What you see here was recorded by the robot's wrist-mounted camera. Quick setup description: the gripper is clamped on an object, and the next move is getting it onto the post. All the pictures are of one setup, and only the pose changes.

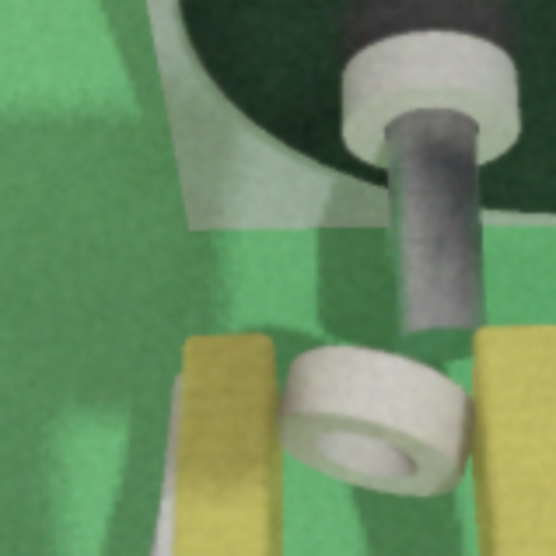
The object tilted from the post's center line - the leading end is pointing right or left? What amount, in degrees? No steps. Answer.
right, 17°
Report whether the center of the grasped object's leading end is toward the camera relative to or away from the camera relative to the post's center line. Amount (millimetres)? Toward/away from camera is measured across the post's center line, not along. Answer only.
toward, 2.6 mm
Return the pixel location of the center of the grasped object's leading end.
(385, 390)
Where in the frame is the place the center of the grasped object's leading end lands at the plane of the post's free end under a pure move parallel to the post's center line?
(383, 334)

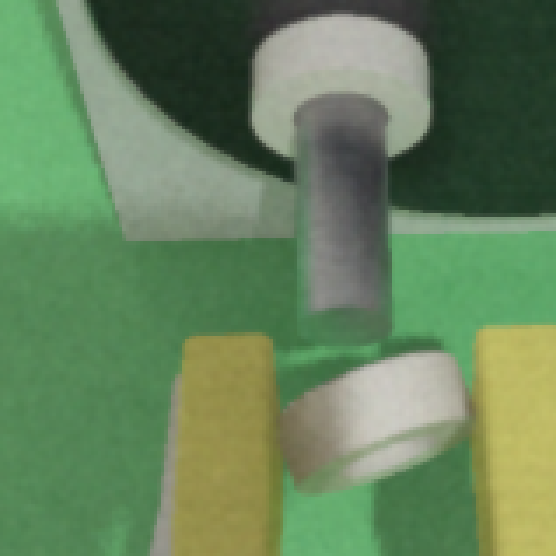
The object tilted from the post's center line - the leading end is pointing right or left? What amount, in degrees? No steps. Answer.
left, 19°
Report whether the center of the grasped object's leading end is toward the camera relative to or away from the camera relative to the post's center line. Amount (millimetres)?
away, 0.3 mm
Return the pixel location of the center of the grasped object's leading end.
(363, 391)
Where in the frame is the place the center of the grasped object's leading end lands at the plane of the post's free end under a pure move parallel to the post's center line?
(362, 329)

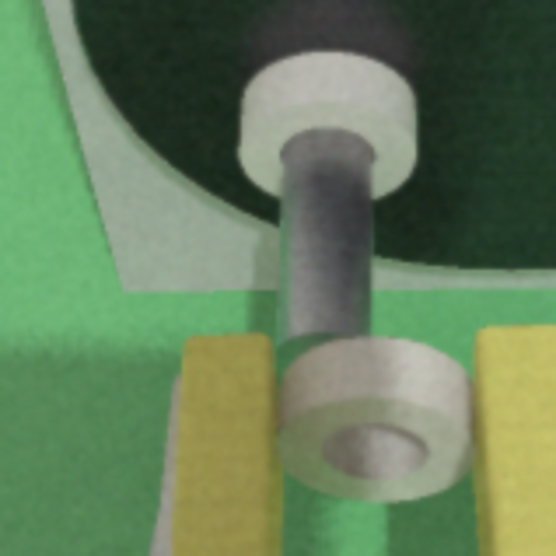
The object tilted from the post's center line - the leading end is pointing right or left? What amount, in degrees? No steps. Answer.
right, 2°
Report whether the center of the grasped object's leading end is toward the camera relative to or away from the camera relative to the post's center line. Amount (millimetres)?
toward, 0.8 mm
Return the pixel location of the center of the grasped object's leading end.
(377, 391)
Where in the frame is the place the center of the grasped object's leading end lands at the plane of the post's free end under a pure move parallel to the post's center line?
(377, 351)

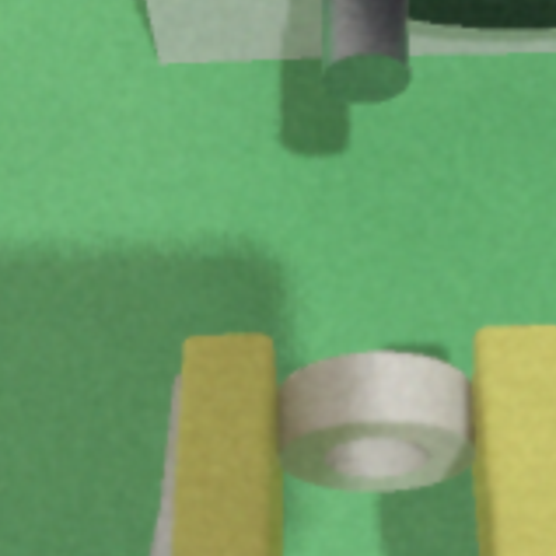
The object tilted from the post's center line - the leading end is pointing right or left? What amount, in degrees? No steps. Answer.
0°
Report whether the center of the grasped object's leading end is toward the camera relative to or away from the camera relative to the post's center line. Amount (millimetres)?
0.0 mm
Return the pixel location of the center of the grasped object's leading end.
(375, 391)
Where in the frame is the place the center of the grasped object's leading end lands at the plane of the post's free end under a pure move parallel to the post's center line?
(366, 79)
